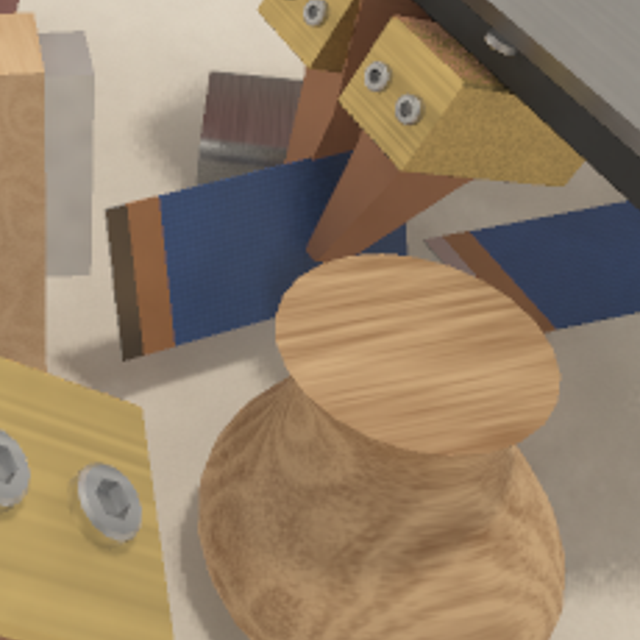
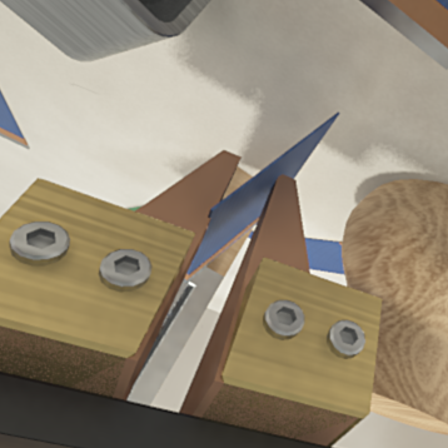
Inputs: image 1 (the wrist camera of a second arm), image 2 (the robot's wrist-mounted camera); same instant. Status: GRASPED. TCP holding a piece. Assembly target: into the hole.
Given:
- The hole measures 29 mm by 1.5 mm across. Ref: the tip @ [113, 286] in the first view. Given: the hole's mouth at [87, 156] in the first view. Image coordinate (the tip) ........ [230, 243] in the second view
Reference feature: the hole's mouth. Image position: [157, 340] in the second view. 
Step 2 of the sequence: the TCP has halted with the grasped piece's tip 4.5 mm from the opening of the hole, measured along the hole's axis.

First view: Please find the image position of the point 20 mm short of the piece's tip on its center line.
[217, 258]
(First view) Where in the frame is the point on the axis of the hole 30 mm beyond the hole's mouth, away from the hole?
[273, 146]
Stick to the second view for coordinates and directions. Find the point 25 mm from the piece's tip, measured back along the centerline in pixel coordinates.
[247, 215]
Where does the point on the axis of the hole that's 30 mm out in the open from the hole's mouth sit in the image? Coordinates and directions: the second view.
[204, 346]
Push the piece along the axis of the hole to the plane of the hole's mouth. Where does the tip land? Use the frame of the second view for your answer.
[224, 245]
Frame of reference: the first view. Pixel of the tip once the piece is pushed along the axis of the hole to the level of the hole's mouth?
[87, 287]
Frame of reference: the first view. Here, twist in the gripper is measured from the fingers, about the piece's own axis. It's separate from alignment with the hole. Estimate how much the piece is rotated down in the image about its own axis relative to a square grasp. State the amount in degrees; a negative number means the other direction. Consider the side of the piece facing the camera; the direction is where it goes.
-26
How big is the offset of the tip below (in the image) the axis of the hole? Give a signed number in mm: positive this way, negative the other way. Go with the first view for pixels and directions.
22
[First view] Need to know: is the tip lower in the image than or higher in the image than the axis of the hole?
lower
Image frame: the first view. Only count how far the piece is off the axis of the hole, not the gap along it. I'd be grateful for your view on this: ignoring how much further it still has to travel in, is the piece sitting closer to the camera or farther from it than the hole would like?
farther
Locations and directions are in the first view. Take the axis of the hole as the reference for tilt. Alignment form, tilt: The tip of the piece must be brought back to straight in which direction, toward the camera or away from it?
The tip must be brought back 13° away from the camera.
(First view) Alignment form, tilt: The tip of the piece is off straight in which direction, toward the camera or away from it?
The tip is off straight by 13° toward the camera.
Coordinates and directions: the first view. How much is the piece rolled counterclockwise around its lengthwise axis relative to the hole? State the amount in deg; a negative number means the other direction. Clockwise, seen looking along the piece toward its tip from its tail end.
-19
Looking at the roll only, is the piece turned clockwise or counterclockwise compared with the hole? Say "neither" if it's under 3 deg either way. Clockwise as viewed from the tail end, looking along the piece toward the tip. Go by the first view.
clockwise
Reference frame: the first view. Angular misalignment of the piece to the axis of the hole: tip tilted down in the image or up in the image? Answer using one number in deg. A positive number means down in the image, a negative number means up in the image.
10
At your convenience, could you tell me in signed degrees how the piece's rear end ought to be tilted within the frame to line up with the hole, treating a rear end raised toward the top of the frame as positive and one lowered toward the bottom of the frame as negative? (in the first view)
-10°
